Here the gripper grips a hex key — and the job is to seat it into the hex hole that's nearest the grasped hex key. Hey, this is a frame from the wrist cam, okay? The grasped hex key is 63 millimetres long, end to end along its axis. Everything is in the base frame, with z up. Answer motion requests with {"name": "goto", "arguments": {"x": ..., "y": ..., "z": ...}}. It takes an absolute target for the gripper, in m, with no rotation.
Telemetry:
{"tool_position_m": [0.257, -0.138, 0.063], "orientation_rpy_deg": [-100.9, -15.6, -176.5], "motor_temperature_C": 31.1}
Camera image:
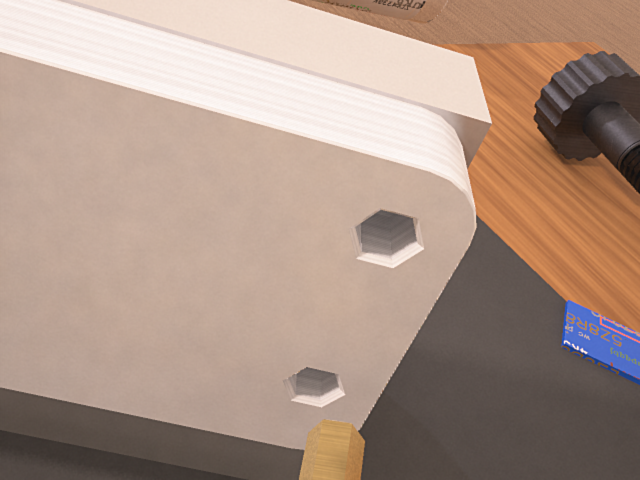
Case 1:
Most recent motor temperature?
31.1 C
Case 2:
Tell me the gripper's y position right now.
-0.138 m
